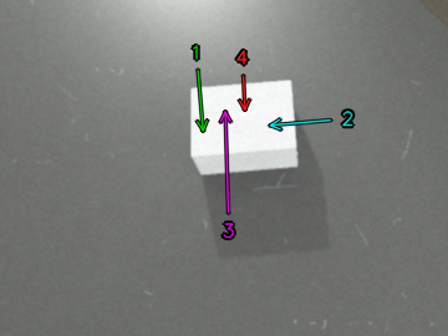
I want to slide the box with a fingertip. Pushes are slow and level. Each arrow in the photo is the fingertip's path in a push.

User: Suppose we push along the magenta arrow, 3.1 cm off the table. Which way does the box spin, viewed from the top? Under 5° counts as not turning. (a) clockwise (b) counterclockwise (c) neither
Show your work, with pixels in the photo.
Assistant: The push goes from (228, 213) to (225, 111).
In the photo, it goes mostly up.
The center of mass is at (245, 128). Projected to the push's height, it's at (243, 122).
The push's line passes left of the center of mass.
Pushing up, left of the center of mass, turns it clockwise.
Answer: a
